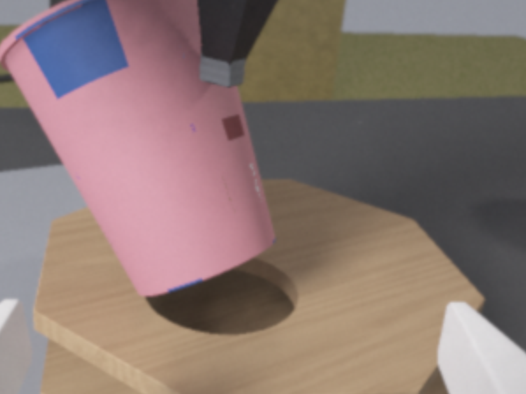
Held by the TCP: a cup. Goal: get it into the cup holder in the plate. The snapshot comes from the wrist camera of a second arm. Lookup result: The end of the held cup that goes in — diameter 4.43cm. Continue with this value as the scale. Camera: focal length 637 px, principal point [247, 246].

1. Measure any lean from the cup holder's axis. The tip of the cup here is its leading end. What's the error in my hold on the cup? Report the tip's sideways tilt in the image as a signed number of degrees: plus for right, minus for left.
26°
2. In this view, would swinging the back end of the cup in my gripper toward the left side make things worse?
Yes
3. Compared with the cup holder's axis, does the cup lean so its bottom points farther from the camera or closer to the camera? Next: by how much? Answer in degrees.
20° closer
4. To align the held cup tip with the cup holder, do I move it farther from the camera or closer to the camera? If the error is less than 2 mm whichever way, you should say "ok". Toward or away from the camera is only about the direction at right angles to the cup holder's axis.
Farther
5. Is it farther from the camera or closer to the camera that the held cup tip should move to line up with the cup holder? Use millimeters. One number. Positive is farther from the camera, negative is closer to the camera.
+6.3
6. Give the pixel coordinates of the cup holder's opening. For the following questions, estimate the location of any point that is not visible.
[221, 288]
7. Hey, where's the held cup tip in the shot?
[207, 265]
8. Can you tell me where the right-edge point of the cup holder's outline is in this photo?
[297, 294]
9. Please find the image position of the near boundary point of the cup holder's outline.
[219, 334]
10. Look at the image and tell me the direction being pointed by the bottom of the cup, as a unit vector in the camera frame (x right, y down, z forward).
[0.36, 0.92, 0.14]
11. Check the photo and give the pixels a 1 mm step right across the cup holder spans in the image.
3.1
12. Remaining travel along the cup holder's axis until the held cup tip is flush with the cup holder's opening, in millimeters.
12.0 mm
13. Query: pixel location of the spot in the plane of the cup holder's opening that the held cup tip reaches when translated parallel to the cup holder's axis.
[205, 298]
